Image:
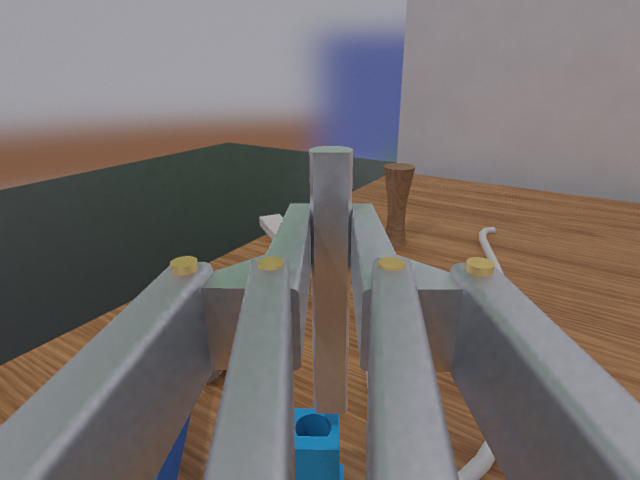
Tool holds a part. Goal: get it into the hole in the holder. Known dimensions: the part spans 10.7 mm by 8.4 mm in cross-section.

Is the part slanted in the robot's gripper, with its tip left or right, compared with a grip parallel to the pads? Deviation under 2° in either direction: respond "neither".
neither
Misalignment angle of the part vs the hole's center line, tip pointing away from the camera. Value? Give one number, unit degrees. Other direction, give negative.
0
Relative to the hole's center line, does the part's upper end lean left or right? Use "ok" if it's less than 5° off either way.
ok
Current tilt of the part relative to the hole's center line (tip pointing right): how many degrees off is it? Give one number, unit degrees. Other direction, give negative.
0
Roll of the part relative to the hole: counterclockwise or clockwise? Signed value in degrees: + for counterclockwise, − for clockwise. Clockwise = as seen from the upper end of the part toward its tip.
0
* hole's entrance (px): x=313, y=427
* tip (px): x=330, y=406
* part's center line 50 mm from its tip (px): x=330, y=265
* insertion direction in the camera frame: [0.01, 0.92, 0.38]
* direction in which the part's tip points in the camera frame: [0.01, 0.92, 0.39]
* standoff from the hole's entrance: 7.8 mm
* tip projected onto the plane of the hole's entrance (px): x=330, y=424
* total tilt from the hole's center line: 0°
